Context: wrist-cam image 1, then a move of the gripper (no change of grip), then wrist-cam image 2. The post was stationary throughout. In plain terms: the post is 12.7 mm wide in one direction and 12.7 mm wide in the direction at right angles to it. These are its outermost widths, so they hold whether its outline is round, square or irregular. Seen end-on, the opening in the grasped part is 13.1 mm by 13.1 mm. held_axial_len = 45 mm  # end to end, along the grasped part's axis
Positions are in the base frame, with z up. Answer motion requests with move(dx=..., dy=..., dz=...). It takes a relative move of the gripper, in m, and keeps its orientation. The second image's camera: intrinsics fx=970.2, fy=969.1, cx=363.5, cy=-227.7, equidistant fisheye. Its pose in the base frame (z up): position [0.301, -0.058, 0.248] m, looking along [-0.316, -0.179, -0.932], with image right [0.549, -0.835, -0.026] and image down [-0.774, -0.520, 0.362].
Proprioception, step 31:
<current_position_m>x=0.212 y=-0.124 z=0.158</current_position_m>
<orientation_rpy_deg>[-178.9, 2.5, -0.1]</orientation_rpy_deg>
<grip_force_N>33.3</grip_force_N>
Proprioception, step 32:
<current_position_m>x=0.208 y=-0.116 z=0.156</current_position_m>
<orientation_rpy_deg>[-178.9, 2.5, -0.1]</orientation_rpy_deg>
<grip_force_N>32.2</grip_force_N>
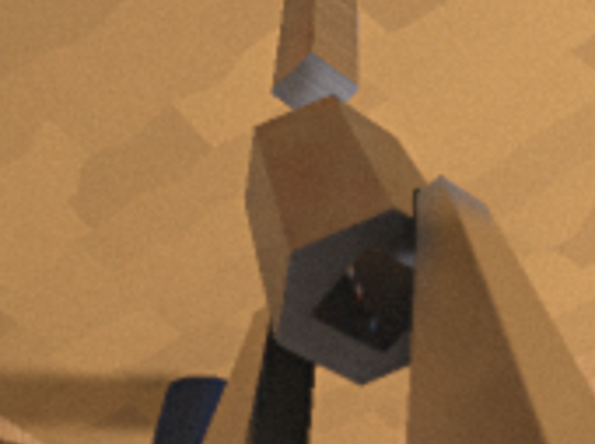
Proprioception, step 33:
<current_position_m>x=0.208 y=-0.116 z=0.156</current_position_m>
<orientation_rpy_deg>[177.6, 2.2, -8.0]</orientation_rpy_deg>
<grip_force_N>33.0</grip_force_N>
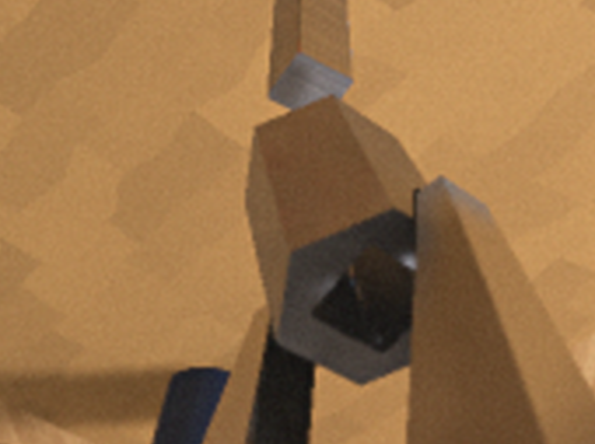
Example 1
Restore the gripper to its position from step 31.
move(dx=0.004, dy=-0.008, dz=0.002)

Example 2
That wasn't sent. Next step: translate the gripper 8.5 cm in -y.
move(dx=0.000, dy=-0.085, dz=0.000)
